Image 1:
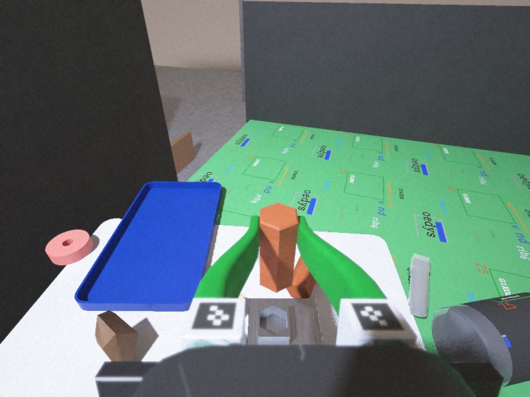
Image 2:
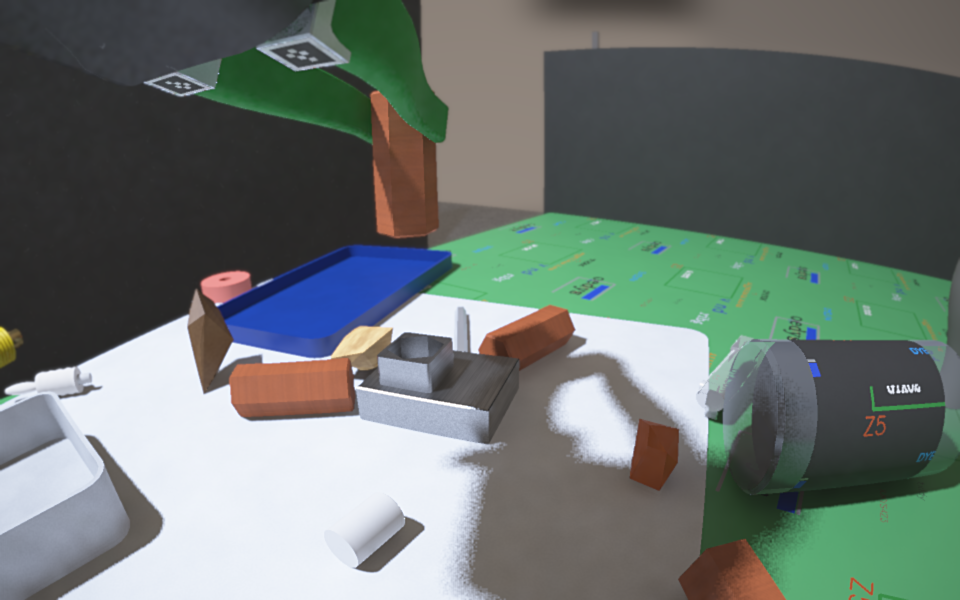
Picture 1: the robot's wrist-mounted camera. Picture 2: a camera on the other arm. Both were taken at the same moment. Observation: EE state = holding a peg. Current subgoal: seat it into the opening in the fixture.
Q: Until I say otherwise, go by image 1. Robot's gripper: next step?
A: It's lined up and straight, so push it straight in.
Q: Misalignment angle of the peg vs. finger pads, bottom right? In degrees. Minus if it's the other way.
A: 0
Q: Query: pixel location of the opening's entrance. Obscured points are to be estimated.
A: x=273, y=319
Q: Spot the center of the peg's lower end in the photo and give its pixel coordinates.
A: x=275, y=278
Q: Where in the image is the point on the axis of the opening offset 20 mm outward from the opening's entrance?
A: x=274, y=306
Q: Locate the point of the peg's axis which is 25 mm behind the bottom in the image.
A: x=276, y=256
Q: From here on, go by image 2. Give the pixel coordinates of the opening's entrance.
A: x=415, y=346
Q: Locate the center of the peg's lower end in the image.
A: x=408, y=231
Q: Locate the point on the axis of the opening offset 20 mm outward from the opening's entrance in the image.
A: x=413, y=308
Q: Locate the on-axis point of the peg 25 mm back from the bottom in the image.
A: x=405, y=177
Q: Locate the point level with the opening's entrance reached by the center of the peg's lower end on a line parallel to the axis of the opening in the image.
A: x=415, y=346
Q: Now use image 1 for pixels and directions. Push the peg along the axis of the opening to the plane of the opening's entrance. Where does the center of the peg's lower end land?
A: x=273, y=319
